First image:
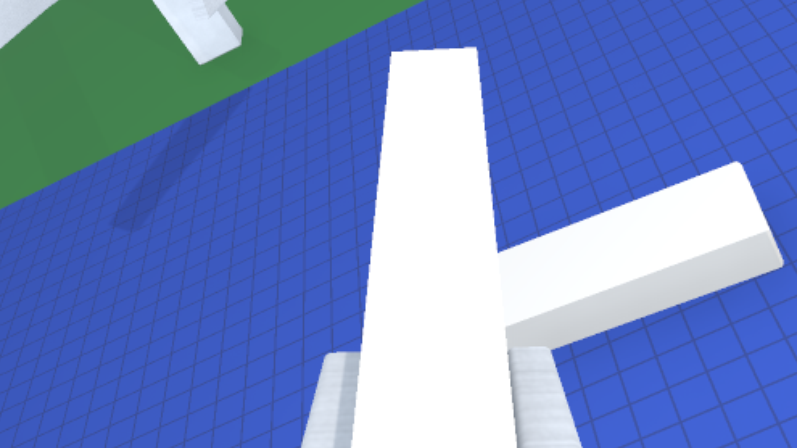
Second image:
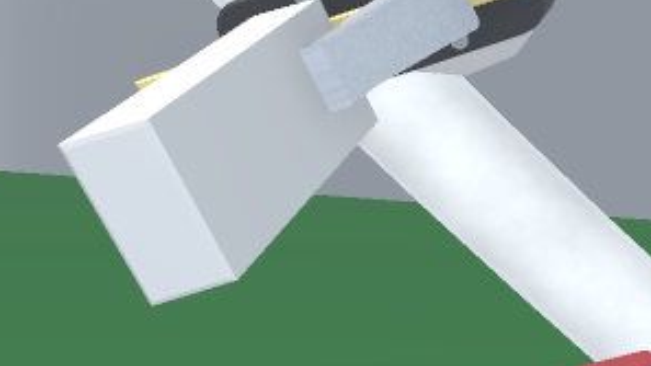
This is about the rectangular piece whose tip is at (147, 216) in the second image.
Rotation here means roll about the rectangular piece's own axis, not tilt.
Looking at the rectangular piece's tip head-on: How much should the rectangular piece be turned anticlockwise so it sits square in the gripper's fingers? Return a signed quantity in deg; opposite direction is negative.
2
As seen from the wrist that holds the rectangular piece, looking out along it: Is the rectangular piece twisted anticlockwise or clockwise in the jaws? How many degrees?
Anticlockwise, 2 degrees
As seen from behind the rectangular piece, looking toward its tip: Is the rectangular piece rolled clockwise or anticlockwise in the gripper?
Anticlockwise
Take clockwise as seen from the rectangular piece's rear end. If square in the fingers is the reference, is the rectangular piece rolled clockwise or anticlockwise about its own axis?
Anticlockwise
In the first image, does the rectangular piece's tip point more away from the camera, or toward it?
Away
